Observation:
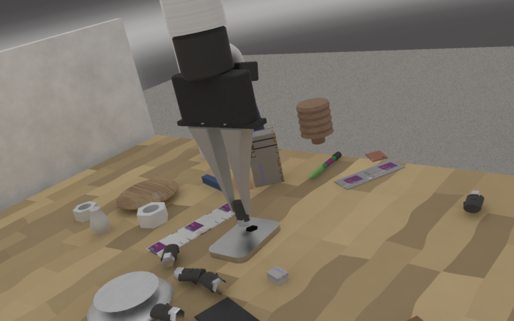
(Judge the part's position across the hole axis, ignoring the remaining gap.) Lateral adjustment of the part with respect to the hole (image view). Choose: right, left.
Right
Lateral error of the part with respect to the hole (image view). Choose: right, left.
Left
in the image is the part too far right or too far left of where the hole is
too far left
